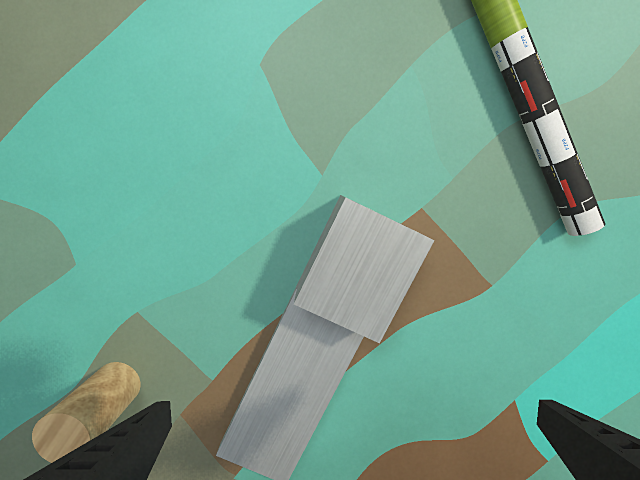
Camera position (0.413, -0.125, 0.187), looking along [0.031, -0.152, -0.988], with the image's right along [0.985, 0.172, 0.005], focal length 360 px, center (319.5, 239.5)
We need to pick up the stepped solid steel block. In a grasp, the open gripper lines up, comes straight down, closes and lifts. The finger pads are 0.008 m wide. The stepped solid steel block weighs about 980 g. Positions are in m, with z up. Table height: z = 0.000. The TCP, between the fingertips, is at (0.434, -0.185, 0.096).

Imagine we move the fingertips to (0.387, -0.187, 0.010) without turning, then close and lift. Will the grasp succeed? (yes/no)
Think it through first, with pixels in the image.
Open fingertips: (146, 297) and (346, 296)
Their height above the table: 0.010 m
Way in: a finger hits the stepped solid steel block at (359, 306).
Answer: no

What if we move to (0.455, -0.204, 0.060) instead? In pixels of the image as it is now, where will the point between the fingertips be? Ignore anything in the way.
(390, 407)

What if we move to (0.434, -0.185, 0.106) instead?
(358, 437)

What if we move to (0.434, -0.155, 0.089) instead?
(372, 301)

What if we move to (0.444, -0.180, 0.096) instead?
(396, 401)
